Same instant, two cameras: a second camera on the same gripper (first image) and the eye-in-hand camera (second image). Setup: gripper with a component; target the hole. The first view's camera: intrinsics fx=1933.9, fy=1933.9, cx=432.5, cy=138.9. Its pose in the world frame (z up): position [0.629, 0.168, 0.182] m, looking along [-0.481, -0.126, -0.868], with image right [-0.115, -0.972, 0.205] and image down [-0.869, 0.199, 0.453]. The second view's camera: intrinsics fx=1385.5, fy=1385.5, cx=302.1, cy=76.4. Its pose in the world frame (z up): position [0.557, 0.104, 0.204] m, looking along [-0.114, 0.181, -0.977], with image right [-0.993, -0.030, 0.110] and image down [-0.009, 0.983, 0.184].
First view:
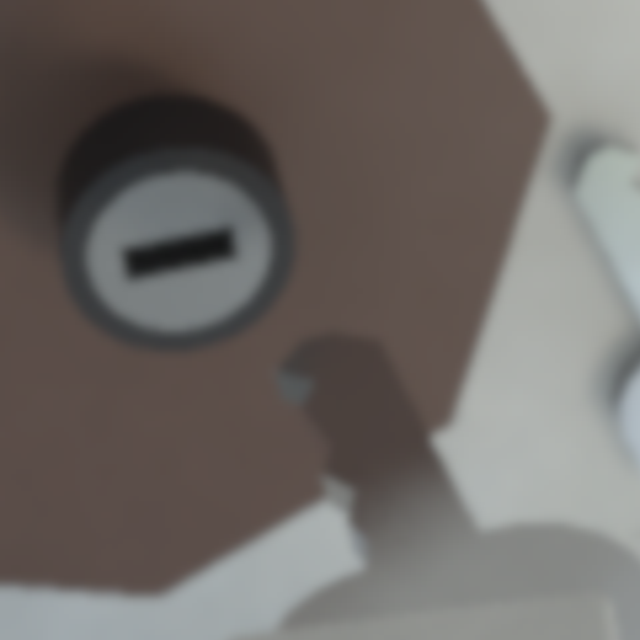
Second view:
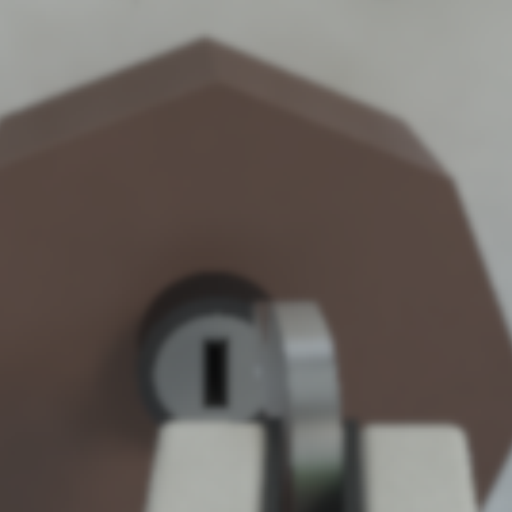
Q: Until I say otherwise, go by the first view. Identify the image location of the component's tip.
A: (319, 350)
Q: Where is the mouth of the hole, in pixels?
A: (179, 253)
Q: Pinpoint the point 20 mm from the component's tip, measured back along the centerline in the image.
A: (389, 499)
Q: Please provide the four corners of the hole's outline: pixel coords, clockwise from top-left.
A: (119, 248), (232, 224), (239, 258), (127, 281)
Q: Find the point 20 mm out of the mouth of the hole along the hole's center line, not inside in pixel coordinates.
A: (205, 393)
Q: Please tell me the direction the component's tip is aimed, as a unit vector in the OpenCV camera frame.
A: [-0.29, -0.42, 0.86]
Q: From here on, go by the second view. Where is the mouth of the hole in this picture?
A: (215, 373)
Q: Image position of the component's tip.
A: (265, 332)
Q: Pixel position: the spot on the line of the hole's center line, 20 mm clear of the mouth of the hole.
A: (224, 447)
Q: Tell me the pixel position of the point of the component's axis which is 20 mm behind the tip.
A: (280, 388)
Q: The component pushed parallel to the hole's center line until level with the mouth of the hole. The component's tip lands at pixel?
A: (258, 300)
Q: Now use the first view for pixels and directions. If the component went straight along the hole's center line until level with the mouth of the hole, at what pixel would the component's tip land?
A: (300, 280)
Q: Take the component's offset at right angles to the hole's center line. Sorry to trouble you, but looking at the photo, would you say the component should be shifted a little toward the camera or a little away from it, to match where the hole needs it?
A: toward
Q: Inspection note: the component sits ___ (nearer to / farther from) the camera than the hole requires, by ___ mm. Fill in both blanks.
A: Farther from, 5.2 mm
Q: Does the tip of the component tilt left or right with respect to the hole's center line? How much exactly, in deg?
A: Left, 5°
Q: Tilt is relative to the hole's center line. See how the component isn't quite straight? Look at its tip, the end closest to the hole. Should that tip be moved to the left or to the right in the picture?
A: Right
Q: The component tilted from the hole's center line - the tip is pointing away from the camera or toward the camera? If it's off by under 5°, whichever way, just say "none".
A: none
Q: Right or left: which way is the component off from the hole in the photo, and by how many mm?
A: Right, 9.0 mm
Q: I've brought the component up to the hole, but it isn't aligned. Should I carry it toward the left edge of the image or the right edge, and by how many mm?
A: The left edge, 9.0 mm
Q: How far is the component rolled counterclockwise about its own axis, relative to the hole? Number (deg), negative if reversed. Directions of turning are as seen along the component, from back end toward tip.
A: 2
